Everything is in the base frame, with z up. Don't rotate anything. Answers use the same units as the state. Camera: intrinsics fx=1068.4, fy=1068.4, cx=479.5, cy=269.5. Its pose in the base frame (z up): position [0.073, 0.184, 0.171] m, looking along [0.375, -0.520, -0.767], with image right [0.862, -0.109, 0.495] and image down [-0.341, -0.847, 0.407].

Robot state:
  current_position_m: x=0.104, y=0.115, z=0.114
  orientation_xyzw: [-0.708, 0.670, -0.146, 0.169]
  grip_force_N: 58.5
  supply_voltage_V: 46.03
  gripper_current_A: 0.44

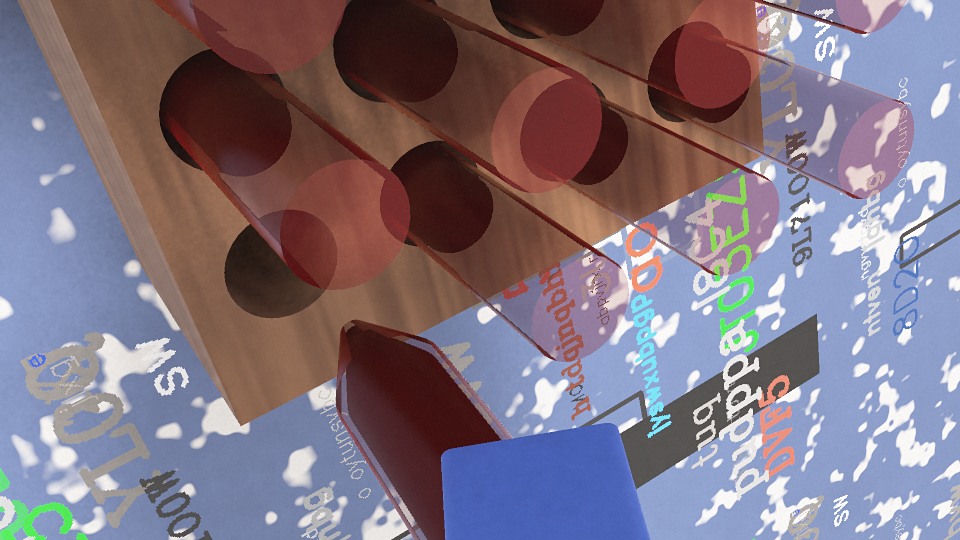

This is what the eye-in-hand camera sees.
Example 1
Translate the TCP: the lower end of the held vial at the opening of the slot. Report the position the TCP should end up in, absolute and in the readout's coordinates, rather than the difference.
x=0.103, y=0.114, z=0.093
